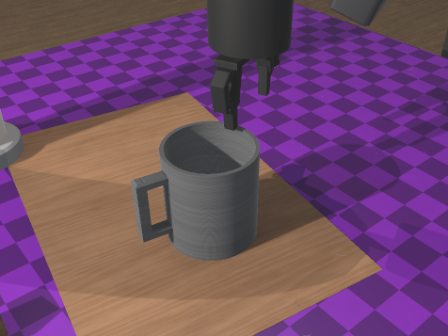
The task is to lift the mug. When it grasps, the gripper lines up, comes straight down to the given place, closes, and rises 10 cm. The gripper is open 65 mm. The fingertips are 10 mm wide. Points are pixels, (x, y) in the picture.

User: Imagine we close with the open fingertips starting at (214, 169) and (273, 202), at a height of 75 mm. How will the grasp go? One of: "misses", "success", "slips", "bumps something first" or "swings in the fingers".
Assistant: success
